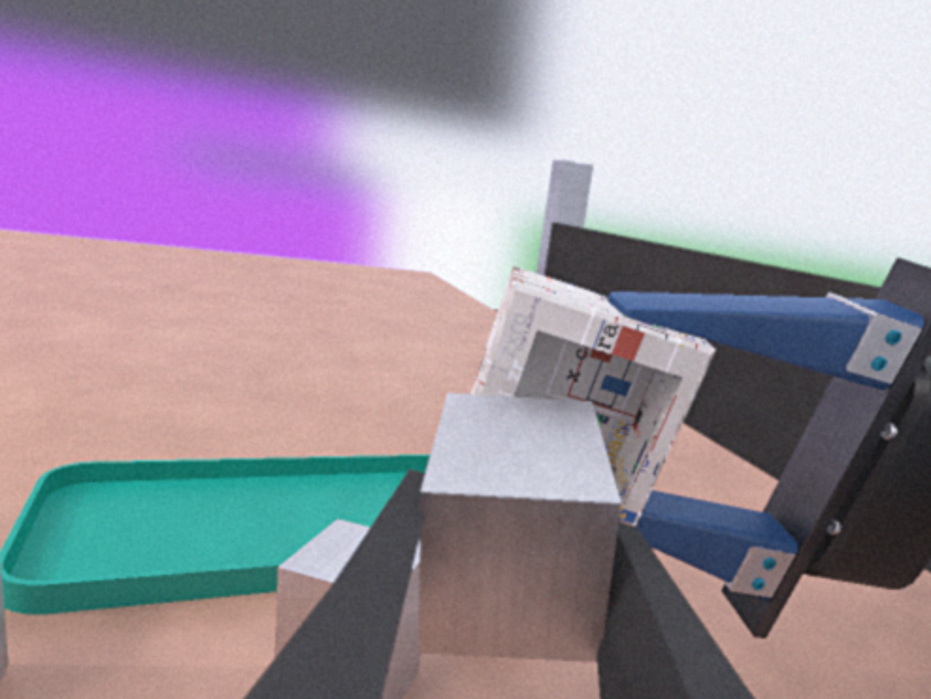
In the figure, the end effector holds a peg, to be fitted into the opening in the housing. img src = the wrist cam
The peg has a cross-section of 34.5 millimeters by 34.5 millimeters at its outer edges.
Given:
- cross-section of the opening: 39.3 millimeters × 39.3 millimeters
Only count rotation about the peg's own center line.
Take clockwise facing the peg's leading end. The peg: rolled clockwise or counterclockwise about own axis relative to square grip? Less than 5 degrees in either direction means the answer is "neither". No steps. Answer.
clockwise
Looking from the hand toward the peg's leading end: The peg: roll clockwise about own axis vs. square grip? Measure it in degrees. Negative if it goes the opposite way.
-12
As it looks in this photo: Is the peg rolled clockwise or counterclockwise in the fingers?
counterclockwise
